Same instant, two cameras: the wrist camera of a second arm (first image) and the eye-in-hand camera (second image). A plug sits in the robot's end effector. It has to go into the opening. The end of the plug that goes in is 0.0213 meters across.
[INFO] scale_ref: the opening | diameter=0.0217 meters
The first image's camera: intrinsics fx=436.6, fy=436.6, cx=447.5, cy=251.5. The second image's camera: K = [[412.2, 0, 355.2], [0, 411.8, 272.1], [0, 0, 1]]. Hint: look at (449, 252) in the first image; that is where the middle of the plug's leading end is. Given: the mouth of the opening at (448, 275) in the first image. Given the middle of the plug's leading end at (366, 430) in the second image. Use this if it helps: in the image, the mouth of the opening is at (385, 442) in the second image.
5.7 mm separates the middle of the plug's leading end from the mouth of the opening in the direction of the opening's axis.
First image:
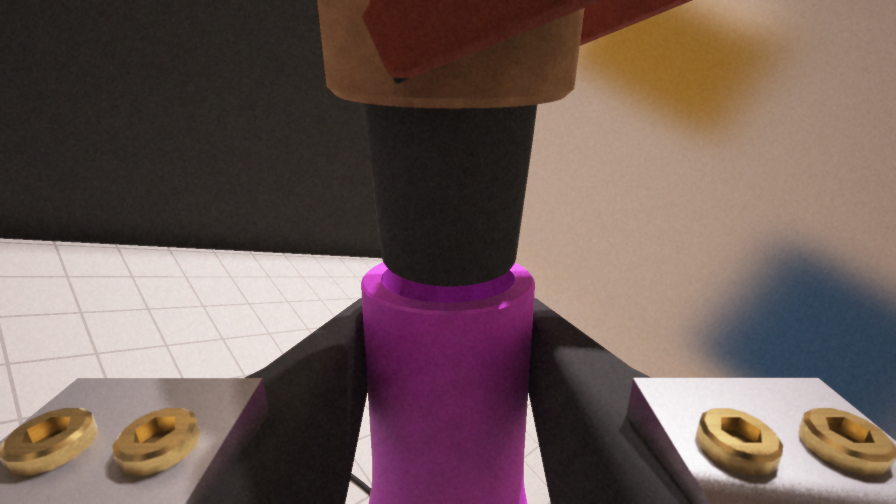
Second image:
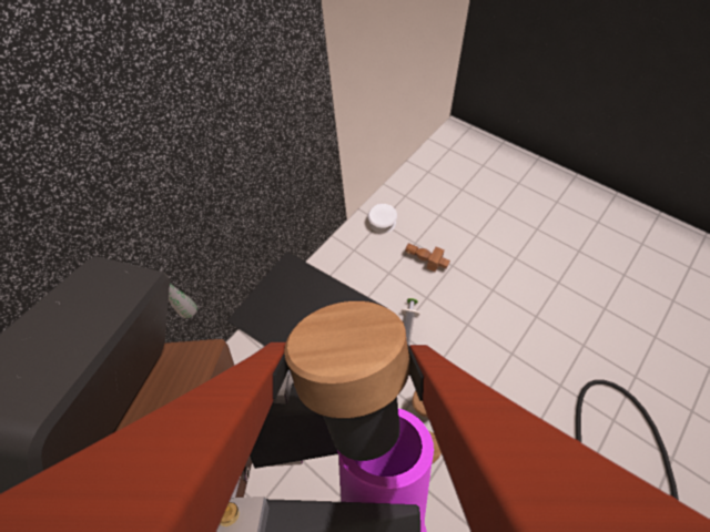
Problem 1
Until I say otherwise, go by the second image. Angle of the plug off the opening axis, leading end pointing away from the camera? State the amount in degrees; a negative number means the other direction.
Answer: 1
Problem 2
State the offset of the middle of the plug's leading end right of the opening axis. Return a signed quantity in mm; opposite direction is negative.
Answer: -5.6
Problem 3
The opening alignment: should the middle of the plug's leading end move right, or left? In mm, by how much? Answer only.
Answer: 5.6 mm right
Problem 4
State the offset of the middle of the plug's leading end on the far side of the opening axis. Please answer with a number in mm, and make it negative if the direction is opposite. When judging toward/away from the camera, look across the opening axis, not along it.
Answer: -0.5
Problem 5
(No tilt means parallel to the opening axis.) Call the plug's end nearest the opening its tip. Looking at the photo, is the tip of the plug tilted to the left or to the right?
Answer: To the right.
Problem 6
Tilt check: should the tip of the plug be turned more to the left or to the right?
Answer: left
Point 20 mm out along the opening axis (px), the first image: (448, 150)
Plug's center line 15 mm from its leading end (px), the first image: (449, 150)
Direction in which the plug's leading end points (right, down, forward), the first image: [-0.01, 0.90, 0.44]
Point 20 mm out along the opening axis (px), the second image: (386, 393)
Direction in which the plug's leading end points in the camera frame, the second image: [0.17, 0.85, 0.50]
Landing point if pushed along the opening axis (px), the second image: (366, 443)
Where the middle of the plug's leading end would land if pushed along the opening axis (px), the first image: (449, 288)
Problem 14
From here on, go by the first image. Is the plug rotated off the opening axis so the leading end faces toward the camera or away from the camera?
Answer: Away
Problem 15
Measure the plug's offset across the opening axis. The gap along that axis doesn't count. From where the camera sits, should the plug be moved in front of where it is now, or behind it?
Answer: behind
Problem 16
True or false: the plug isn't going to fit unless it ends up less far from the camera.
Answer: False
